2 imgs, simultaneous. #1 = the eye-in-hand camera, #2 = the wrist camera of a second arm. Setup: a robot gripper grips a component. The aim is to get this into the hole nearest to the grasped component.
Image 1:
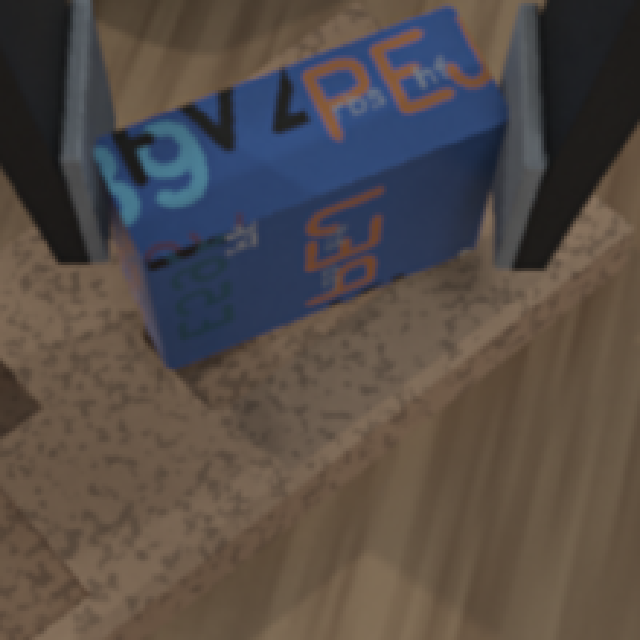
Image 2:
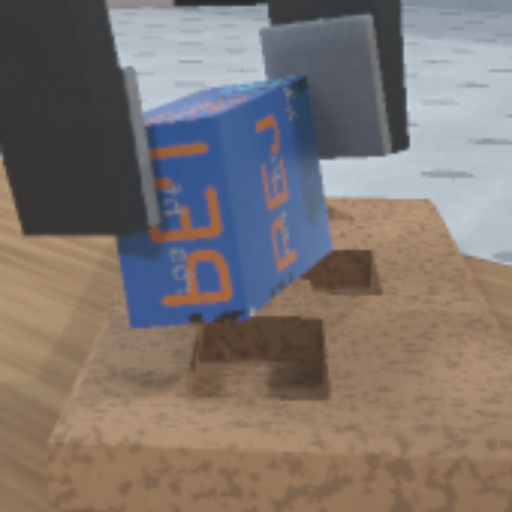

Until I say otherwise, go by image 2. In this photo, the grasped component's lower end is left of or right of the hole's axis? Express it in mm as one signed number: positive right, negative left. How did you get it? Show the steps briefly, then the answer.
Leading end at (238, 286), hole at (259, 353)
Gap along the axis ≈ 9.5 mm
Pushed straight in, it lands at (237, 348)
Its miss has a component of 22.1 px left
Scale that way ≈ 6.85 px/mm
Offset = 22.1 / 6.85 = 3.2 mm
Answer: -3.2
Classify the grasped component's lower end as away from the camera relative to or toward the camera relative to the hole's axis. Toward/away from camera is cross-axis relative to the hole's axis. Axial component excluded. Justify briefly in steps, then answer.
Image 2: leading end at (238, 286), hole at (259, 353)
Image 1: leading end at (300, 257), hole at (305, 276)
Let g be the gap along the axis, d the offset away from image 2's camera, and s the offset to the right in image 2
s ≈ -3.2 mm
In image 2 it looks 9.8 mm out along the axis: 0.97 g + 0.24 d = 9.8
In image 1 it looks -0.4 mm across the axis (right is positive): -0.83 d - 0.56 s = -0.4
Solving: g = 9.4 mm, d = 2.6 mm
Answer: away
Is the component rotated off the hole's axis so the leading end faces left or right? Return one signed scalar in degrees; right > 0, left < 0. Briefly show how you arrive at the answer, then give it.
Leading end at (238, 286)
20 mm back along its center line: (217, 152)
If it were straight, that would be at (240, 151)
The difference has a component of 22.9 px left
At about 6.92 px/mm, that's 22.9 / 6.92 = 3.3 mm
Its tail end leans asin(3.3 / 20) = 9° that way, so its leading end points right
Answer: 9
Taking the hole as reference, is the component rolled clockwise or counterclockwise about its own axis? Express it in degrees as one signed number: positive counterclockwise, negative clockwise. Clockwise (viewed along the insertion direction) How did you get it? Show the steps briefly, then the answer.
Across its leading end, its midline runs from (183, 290) to (294, 281)
Matched to the hole, that would run from (180, 294) to (296, 277)
So it's rolled about 16° clockwise
Answer: -16
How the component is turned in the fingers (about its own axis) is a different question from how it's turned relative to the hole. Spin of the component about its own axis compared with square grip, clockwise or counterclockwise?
counterclockwise
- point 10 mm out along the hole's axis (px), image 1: (299, 230)
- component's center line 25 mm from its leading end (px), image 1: (302, 143)
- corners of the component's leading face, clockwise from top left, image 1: (120, 267), (427, 147), (479, 247), (167, 372)
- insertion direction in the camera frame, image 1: [0.09, 0.36, 0.93]
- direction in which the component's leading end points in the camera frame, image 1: [0.00, 0.23, 0.97]
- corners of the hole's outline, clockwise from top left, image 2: (200, 314), (322, 317), (331, 401), (183, 396)
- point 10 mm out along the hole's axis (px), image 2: (260, 286)
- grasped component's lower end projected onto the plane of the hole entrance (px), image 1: (306, 300)
